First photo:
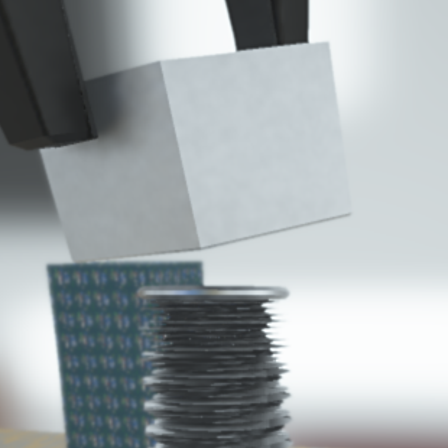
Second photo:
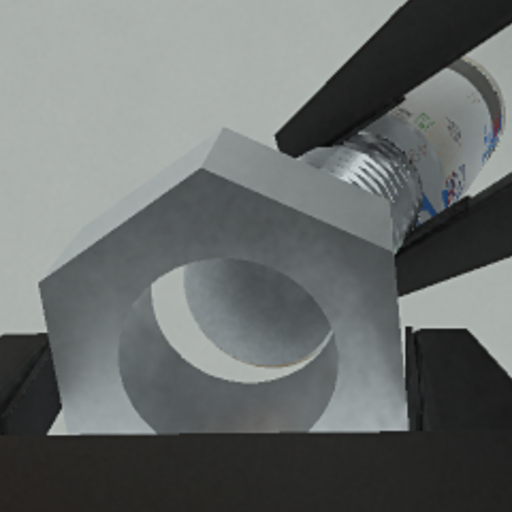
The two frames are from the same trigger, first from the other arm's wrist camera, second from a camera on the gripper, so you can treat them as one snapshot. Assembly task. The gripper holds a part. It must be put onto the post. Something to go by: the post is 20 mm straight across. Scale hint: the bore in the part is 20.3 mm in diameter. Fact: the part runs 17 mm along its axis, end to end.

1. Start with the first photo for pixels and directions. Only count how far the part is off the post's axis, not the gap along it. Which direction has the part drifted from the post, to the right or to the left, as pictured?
It has drifted to the right.
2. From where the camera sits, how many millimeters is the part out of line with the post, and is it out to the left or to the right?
0.8 mm, to the right
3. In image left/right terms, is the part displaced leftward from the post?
No
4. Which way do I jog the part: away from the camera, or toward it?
away
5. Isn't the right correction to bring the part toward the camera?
No
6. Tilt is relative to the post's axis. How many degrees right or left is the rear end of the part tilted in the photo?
11° left.
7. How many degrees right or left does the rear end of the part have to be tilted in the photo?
11° right.
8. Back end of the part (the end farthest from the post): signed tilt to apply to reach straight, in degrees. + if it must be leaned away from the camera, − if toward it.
10°
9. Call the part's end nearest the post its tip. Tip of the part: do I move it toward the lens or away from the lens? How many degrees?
Toward the lens, 10°
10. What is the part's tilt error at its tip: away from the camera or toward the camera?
The tip is off by 10° away from the camera.
